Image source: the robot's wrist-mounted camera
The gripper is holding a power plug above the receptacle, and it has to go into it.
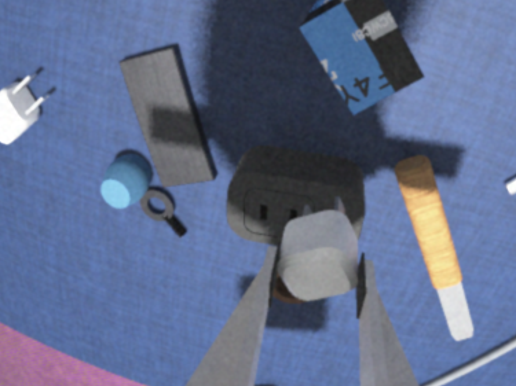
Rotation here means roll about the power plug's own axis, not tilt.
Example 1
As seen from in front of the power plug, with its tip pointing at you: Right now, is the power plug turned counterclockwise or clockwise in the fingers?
Clockwise
